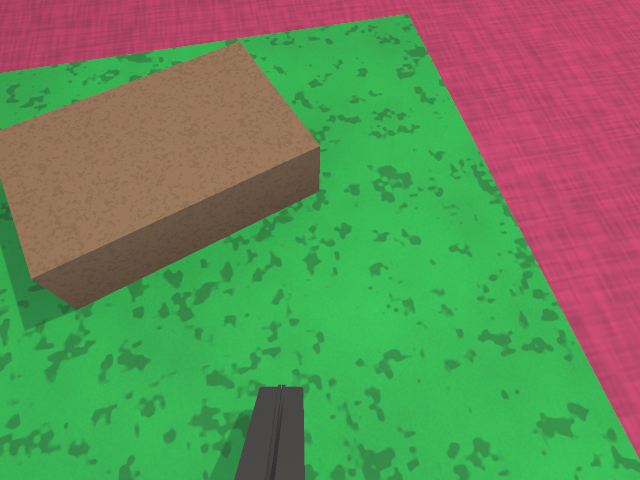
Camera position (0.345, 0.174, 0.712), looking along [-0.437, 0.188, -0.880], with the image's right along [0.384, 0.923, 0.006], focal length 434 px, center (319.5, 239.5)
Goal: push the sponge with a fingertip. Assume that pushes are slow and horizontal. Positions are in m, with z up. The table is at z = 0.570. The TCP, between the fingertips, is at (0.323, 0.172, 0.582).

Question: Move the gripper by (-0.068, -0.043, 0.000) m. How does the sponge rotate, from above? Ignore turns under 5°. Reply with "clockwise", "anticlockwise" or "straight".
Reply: clockwise
